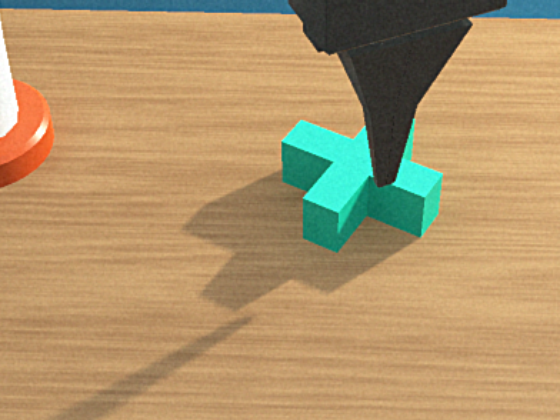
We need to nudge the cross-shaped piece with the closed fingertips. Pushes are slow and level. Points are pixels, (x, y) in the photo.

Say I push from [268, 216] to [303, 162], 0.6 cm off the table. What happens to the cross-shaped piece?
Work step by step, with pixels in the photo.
In the photo, it goes mostly up.
The center of mass is at [359, 177]. Projected to the push's height, it's at [359, 189].
The push's line passes left of the center of mass.
Pushing up, left of the center of mass, turns it clockwise.
Answer: It slides, and turns clockwise by about 25° (seen from above).
